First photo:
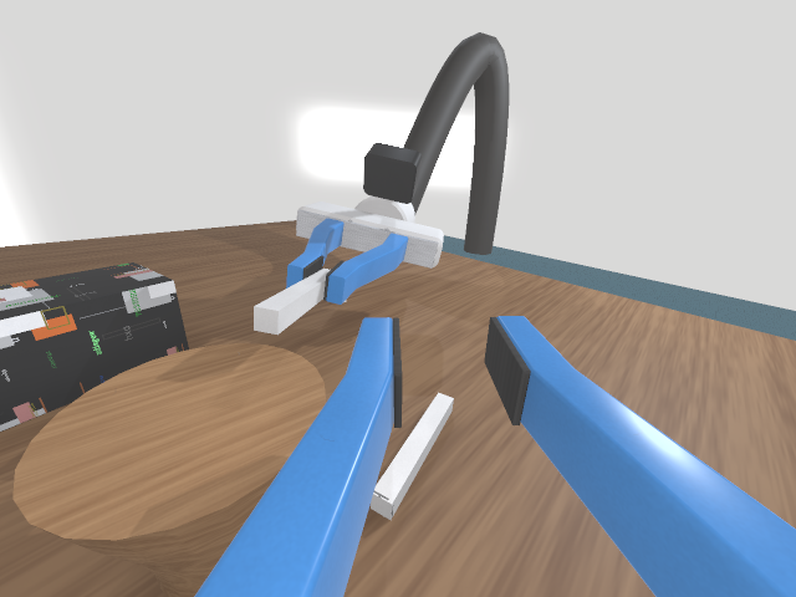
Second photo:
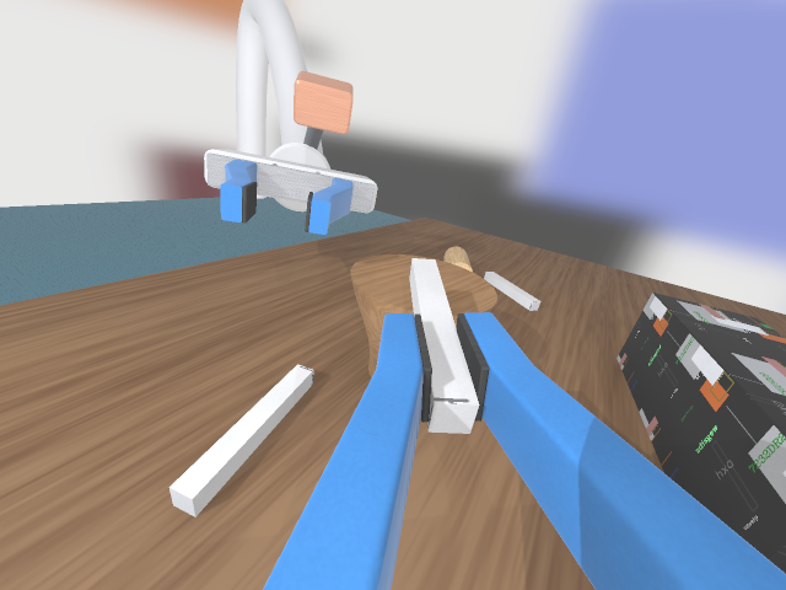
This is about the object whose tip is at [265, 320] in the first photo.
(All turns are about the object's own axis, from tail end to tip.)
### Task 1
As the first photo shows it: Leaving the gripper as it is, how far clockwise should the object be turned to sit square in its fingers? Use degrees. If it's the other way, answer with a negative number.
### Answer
4
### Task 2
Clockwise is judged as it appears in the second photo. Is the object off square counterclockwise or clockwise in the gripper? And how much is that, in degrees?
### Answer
4° clockwise
